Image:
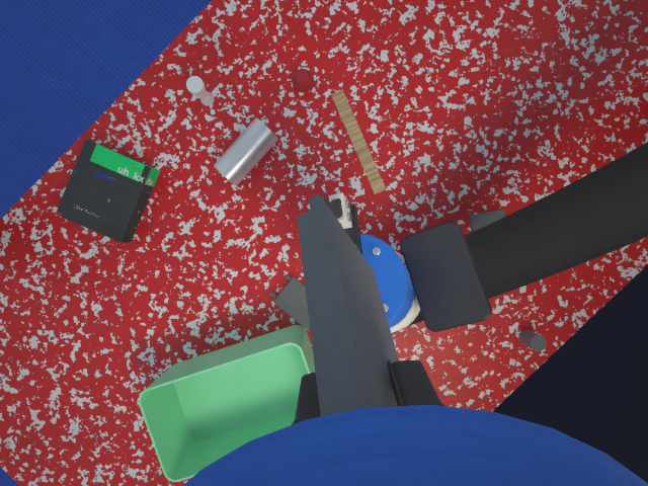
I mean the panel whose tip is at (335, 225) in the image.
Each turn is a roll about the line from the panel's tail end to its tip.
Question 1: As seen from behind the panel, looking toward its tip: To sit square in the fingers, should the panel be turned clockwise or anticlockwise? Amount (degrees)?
Clockwise, 19°
